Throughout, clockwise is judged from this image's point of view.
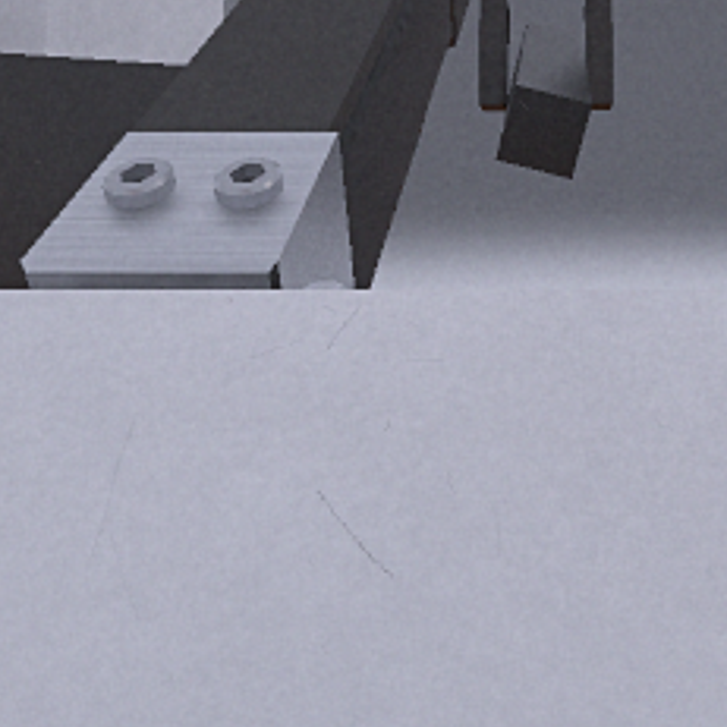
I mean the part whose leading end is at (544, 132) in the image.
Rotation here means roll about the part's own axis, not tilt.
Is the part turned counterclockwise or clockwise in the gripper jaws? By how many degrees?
Clockwise, 15.6°
